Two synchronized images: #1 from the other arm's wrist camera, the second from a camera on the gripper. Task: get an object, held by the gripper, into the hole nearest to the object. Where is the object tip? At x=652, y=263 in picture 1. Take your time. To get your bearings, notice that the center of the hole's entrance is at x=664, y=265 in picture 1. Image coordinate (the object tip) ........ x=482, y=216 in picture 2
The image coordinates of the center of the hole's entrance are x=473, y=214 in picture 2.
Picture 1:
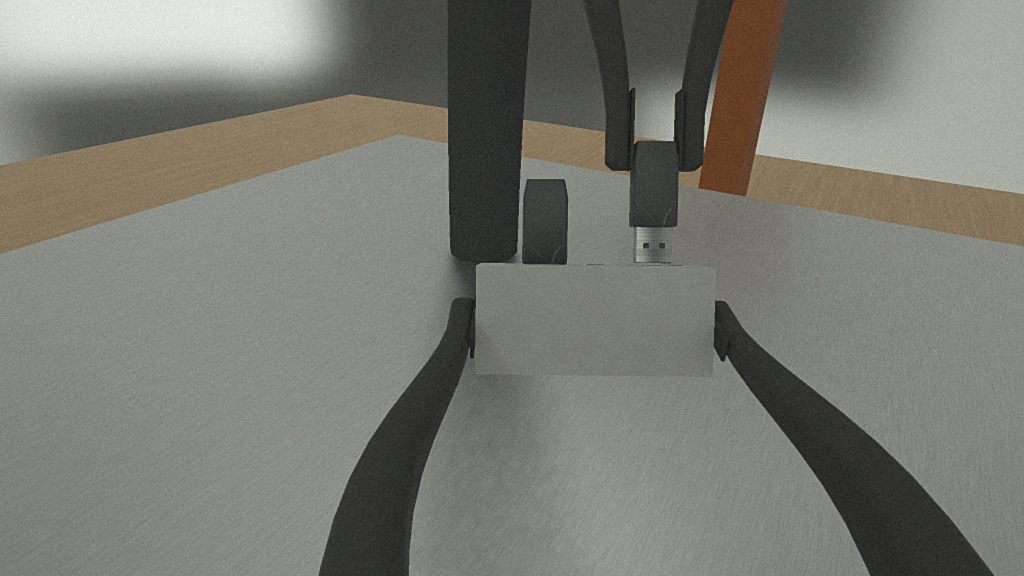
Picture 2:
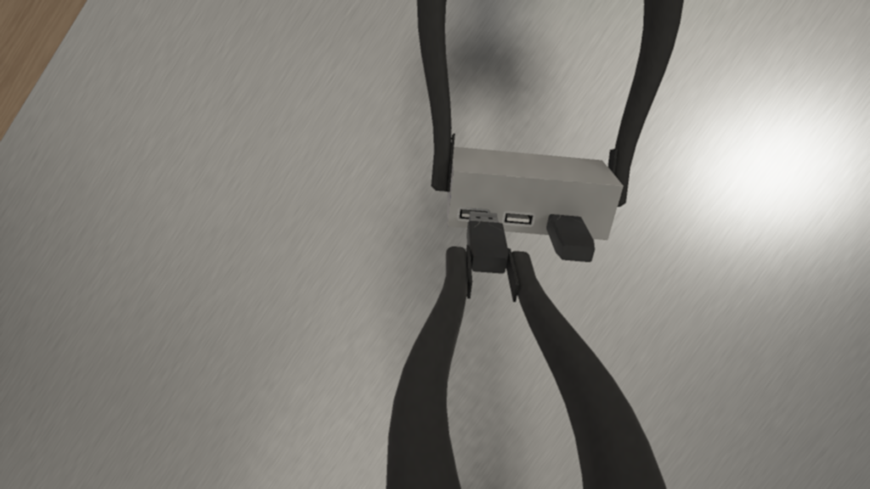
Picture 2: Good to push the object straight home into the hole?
No. Move the object 4.0 mm to the left and 1.0 mm toward the viewer. Then slide it straight in.

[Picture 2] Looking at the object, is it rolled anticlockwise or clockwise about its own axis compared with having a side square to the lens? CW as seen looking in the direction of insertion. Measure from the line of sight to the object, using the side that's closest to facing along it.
Clockwise
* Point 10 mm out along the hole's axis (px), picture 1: x=665, y=235
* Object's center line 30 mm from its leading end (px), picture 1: x=654, y=172
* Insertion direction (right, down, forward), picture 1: [-0.01, 1.00, 0.07]
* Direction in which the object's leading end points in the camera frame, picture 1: [-0.01, 1.00, 0.04]
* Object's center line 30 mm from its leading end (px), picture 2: x=487, y=251
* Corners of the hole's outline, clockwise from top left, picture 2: x=460, y=208, x=487, y=211, x=486, y=220, x=458, y=218
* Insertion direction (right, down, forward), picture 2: [0.02, -0.48, 0.88]
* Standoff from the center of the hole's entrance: 0.8 mm
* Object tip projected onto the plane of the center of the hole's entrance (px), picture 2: x=482, y=215
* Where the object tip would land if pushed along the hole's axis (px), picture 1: x=652, y=265

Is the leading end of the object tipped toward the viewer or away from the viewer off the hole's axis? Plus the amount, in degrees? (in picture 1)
Toward, 2°

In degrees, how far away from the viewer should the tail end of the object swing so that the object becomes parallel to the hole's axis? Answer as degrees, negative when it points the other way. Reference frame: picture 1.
-2
